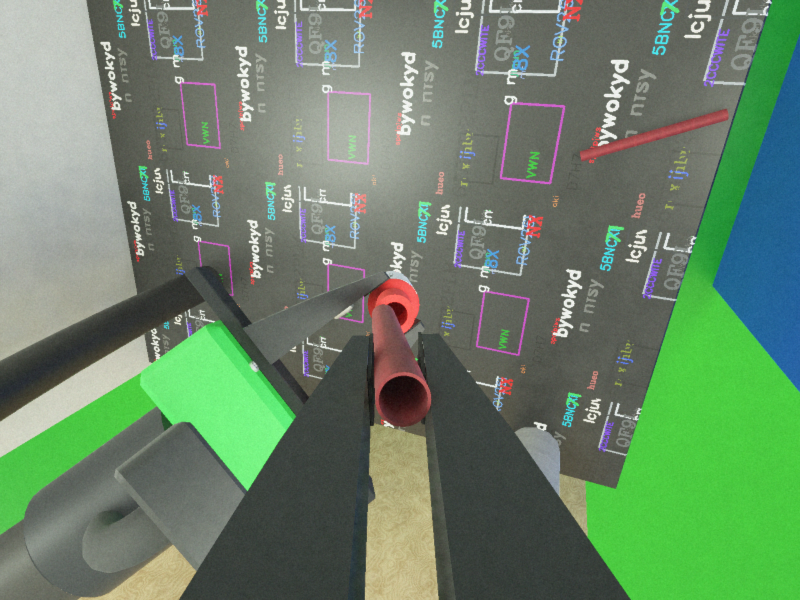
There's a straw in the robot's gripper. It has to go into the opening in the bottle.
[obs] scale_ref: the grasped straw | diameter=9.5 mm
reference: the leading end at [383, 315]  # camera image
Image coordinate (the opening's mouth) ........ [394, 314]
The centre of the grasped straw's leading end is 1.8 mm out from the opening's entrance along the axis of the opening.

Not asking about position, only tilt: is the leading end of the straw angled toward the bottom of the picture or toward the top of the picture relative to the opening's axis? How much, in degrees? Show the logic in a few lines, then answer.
Leading end at [383, 315]
50 mm back along its center line: [388, 335]
If it were straight, that would be at [381, 339]
The difference has a component of 3.8 px toward the top of the picture
At about 3.2 px/mm, that's 3.8 / 3.2 = 1.2 mm
Its tail end leans asin(1.2 / 50) = 1° that way, so its leading end points toward the bottom of the picture
Answer: Down, 1 deg
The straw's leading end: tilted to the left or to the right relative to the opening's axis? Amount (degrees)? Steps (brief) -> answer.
Leading end at [383, 315]
50 mm back along its center line: [388, 335]
If it were straight, that would be at [381, 339]
The difference has a component of 6.1 px to the right
At about 3.26 px/mm, that's 6.1 / 3.26 = 1.9 mm
Its tail end leans asin(1.9 / 50) = 2° that way, so its leading end points to the left
Answer: Left, 2 deg
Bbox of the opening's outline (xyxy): [381, 302, 407, 327]
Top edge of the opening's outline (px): [394, 301]
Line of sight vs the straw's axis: 7 deg
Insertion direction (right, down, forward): [-0.03, -0.11, 0.99]
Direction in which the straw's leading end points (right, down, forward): [-0.07, -0.09, 0.99]
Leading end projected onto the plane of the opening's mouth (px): [383, 314]
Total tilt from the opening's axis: 3 deg
